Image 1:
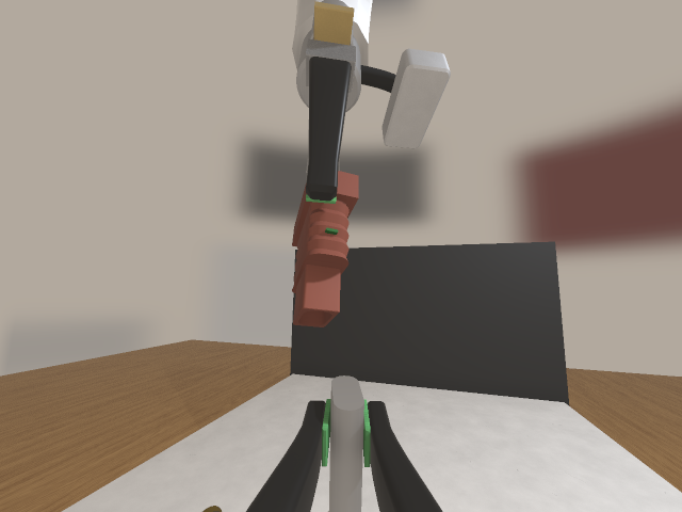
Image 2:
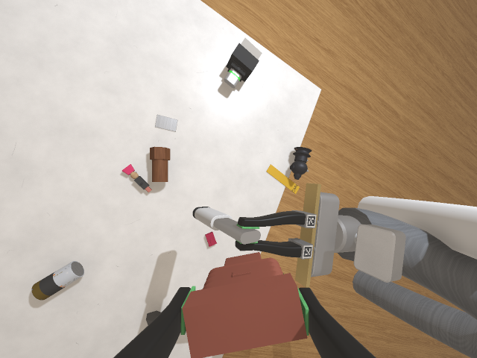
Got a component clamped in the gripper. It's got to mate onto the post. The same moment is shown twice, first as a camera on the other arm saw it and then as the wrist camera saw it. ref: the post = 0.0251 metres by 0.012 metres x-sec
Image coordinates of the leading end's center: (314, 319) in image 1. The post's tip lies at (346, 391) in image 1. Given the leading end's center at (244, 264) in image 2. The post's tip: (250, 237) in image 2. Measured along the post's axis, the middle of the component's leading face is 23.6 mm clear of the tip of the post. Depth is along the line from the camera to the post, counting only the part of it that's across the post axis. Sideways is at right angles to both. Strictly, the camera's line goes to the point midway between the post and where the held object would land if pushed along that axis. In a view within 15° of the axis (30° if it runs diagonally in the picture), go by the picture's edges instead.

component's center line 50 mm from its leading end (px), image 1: (320, 231)
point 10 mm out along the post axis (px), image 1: (347, 367)
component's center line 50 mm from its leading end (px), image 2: (244, 299)
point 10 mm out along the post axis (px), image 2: (256, 240)
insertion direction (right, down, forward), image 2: [-0.53, -0.03, 0.85]
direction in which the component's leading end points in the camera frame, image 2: [0.01, 0.03, 1.00]
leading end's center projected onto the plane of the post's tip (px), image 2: (231, 254)
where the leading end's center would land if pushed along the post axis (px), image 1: (313, 366)
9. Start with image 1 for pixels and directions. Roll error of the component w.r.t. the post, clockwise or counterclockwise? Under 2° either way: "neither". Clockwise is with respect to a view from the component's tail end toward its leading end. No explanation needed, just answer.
counterclockwise
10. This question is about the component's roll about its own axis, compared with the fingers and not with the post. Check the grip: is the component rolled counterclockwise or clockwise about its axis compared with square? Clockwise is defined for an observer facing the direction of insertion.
counterclockwise
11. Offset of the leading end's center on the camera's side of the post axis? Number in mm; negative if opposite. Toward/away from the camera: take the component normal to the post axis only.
-21.6
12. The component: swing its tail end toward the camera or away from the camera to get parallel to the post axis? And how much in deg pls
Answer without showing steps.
toward, 33°
